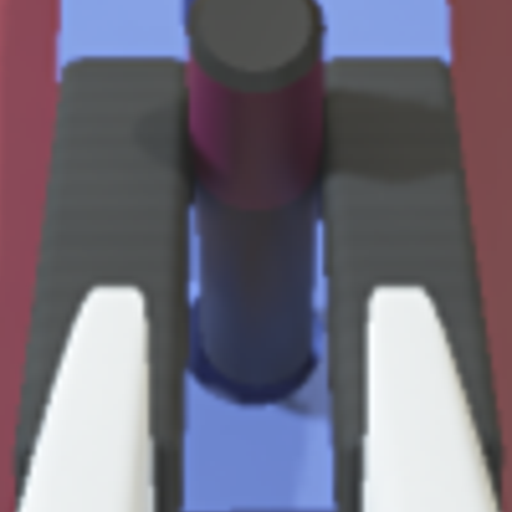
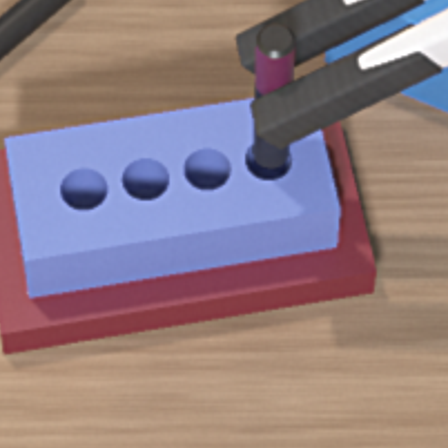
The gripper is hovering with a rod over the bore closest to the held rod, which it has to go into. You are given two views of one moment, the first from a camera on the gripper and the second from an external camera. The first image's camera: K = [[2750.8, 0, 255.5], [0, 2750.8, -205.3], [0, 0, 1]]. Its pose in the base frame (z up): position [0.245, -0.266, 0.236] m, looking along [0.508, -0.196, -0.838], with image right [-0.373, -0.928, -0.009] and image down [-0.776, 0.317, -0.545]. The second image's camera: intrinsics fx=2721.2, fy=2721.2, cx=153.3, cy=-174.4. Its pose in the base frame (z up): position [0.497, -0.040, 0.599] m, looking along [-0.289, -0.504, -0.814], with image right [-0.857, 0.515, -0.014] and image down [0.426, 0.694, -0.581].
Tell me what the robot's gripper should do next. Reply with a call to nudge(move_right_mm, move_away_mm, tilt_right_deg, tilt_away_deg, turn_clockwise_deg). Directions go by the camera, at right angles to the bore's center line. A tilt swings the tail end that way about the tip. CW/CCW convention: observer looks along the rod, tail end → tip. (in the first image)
nudge(-0.5, 0.6, 0, 0, 0)
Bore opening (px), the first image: [251, 338]
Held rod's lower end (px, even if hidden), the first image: [257, 336]
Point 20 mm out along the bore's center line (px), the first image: [249, 233]
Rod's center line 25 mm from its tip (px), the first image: [256, 201]
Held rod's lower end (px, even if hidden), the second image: [270, 153]
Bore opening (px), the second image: [268, 159]
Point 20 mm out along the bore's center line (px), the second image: [270, 117]
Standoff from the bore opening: 1.9 mm
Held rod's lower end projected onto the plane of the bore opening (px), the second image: [270, 157]
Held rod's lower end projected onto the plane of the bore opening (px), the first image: [257, 345]
